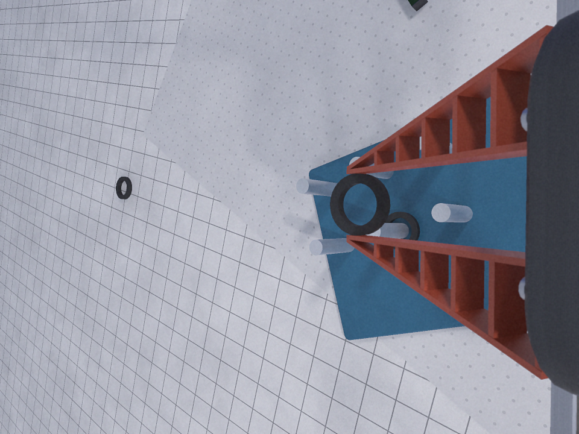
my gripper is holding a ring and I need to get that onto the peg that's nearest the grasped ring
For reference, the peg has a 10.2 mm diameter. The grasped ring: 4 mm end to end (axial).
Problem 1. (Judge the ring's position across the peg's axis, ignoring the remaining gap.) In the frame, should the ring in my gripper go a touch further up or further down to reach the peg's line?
down

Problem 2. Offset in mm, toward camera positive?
-7.7 mm
